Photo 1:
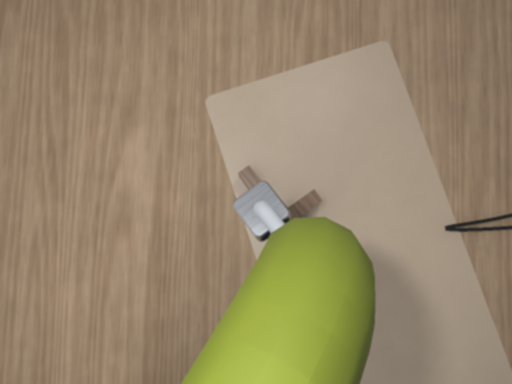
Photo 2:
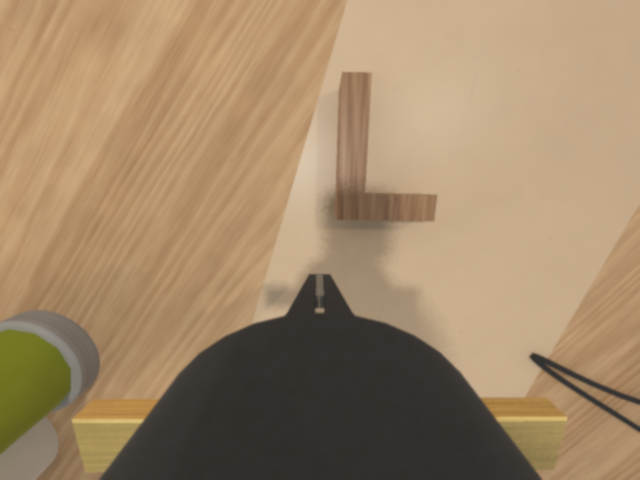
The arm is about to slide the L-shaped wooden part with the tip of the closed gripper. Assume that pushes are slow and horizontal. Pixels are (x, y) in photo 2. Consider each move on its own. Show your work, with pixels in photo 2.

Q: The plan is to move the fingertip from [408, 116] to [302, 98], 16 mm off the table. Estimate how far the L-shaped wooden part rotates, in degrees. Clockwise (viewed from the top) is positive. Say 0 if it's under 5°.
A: Center of mass: [366, 172]
Looking along the push, its line passes 40 mm right of the center of mass.
Pushing on the right turns it counterclockwise.
Answer: -39

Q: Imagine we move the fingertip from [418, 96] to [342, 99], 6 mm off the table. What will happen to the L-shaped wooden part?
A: Center of mass: [366, 172]
Looking along the push, its line passes 51 mm right of the center of mass.
Pushing on the right turns it counterclockwise.
Answer: It slides, and turns counterclockwise by about 20° (seen from above).

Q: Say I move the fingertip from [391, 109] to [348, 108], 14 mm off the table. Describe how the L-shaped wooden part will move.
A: Center of mass: [366, 172]
Looking along the push, its line passes 42 mm right of the center of mass.
Pushing on the right turns it counterclockwise.
Answer: It slides, and turns counterclockwise by about 20° (seen from above).

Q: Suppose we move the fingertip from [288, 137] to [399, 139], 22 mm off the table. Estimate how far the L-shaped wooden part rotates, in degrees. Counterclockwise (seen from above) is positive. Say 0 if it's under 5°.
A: Center of mass: [366, 172]
Looking along the push, its line passes 21 mm left of the center of mass.
Pushing on the left turns it clockwise.
Answer: -42

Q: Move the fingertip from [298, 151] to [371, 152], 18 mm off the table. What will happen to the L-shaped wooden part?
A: Center of mass: [366, 172]
Looking along the push, its line passes 13 mm left of the center of mass.
Pushing on the left turns it clockwise.
Answer: It slides, and turns clockwise by about 20° (seen from above).

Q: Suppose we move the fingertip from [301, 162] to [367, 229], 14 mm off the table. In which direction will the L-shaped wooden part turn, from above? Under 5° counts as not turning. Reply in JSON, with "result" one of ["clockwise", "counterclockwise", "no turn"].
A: Center of mass: [366, 172]
Looking along the push, its line passes 28 mm right of the center of mass.
Pushing on the right turns it counterclockwise.
Answer: {"result": "counterclockwise"}
